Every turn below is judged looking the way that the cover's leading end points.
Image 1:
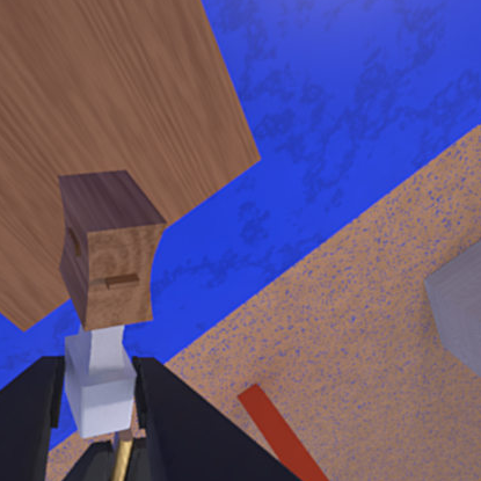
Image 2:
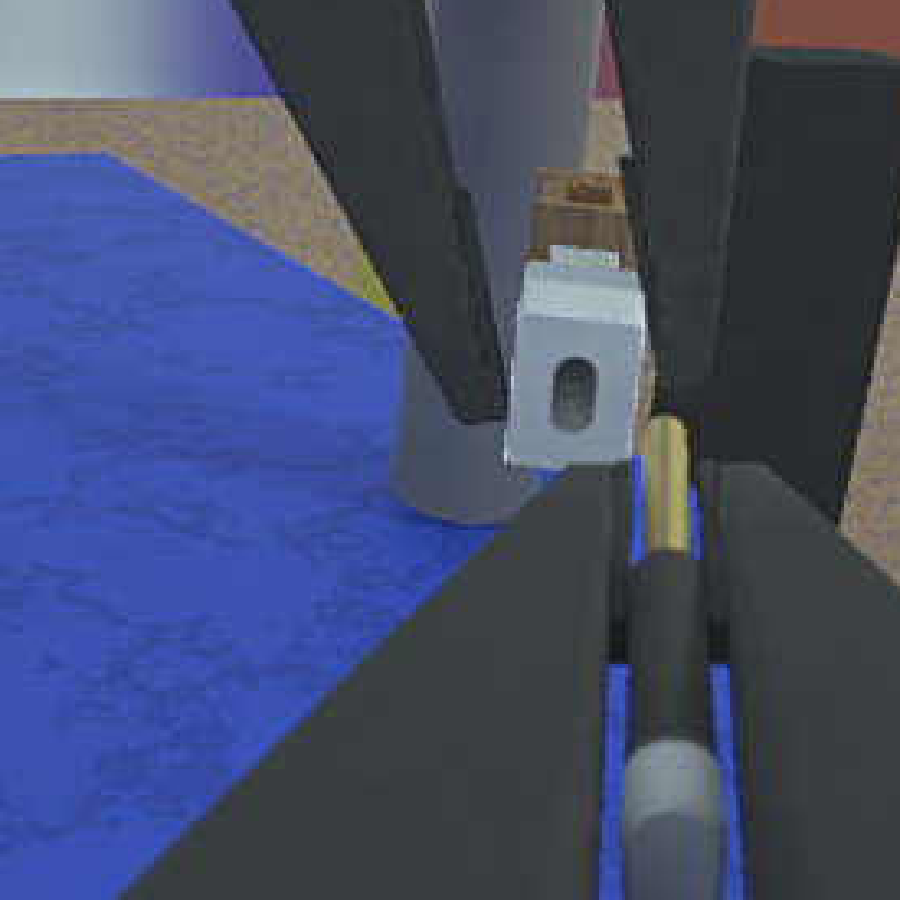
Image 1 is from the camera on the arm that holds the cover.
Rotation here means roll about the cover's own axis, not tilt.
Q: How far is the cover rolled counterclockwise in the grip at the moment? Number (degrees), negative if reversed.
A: 17
